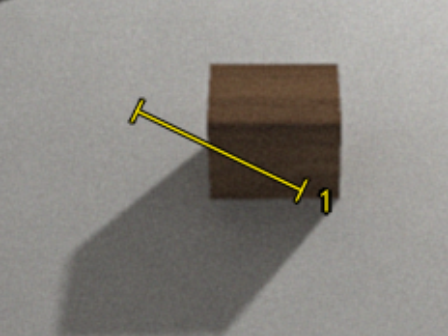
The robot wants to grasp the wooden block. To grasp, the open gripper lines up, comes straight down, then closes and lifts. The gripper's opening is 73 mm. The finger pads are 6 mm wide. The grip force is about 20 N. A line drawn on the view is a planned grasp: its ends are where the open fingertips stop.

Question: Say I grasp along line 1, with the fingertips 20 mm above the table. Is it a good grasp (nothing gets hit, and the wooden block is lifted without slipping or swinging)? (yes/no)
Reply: no
